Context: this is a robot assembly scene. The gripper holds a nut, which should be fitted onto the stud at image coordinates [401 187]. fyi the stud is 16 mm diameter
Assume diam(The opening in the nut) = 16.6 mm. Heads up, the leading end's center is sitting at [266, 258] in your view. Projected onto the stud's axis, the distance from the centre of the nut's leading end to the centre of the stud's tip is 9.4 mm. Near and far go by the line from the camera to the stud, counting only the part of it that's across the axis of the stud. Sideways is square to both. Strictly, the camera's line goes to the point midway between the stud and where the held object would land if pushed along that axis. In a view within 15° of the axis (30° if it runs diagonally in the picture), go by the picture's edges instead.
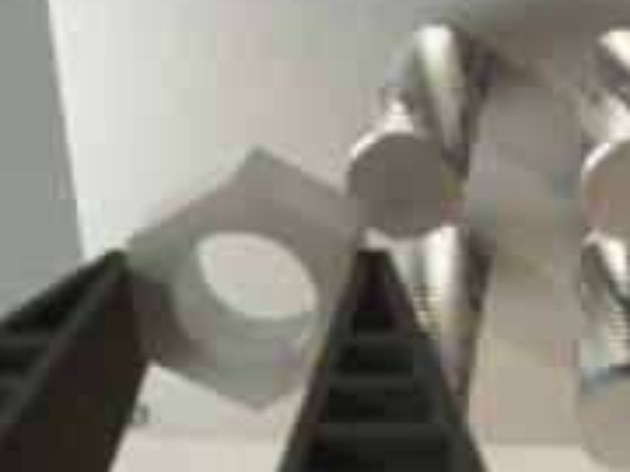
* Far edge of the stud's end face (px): [380, 234]
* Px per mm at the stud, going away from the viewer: 7.3
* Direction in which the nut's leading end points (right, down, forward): [-0.03, -0.43, 0.90]
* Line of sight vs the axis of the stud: 20.0°
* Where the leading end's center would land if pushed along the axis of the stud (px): [280, 232]
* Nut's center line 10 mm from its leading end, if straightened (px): [249, 289]
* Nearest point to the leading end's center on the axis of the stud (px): [393, 211]

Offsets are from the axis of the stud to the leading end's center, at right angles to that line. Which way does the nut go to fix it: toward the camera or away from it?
Toward the camera, 13 mm.

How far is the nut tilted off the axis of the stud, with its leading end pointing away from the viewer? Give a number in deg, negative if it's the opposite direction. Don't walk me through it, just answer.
+0.8

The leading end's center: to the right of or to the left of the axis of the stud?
Left

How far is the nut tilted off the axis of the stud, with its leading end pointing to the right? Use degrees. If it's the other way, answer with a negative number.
-0.5

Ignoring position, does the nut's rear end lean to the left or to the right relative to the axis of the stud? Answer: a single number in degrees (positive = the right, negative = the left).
+0.5
